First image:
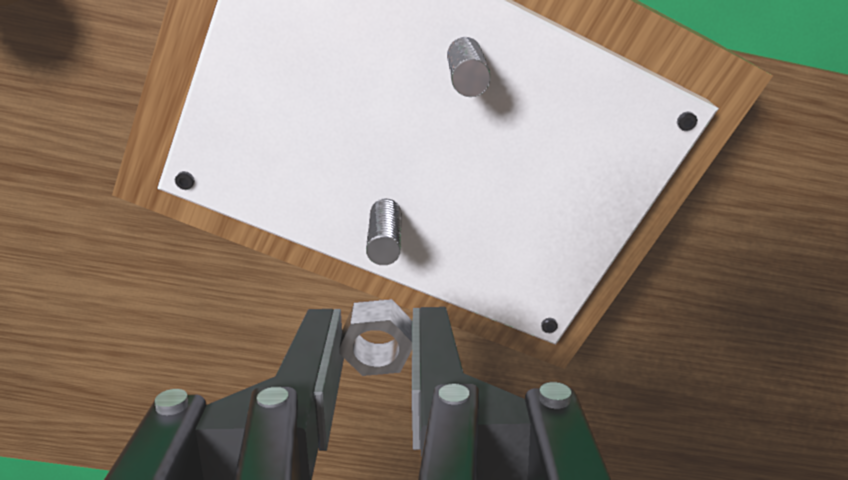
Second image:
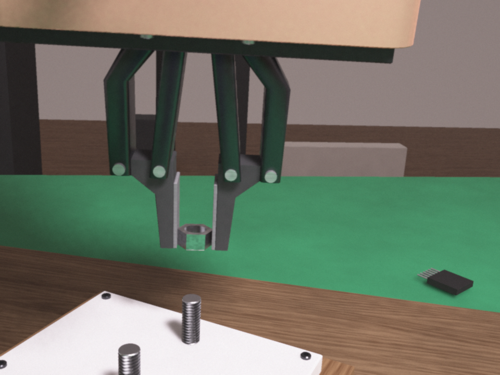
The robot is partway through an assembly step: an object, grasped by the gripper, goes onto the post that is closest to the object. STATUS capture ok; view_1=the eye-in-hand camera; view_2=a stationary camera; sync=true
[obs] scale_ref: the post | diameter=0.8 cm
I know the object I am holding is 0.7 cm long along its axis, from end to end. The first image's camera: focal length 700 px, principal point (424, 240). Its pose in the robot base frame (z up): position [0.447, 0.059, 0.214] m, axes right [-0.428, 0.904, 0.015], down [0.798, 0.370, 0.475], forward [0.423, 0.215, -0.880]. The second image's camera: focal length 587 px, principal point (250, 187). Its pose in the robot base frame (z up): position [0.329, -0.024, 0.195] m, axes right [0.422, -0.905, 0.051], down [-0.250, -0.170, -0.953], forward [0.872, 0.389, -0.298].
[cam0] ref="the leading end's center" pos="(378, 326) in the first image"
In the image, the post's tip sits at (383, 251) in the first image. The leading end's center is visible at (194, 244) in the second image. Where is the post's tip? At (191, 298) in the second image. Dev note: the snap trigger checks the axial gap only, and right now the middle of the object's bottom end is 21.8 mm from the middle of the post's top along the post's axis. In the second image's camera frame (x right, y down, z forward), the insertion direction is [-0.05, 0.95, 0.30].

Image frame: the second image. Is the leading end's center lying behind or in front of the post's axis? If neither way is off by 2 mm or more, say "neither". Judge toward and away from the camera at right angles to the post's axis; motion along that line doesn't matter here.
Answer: behind
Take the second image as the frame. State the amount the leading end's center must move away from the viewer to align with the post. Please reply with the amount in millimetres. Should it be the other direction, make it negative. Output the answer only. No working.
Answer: -4.9
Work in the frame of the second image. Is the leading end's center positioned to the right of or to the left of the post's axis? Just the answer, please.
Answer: right
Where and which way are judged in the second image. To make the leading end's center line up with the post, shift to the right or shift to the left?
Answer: left
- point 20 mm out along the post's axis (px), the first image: (379, 300)
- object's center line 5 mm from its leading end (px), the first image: (376, 342)
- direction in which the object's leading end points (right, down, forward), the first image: [0.01, -0.50, 0.86]
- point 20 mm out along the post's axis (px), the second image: (192, 253)
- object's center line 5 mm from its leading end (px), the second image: (195, 233)
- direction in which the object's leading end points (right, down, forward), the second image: [-0.08, 0.96, 0.27]
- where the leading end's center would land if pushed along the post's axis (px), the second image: (193, 292)
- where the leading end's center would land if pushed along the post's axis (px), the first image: (382, 270)
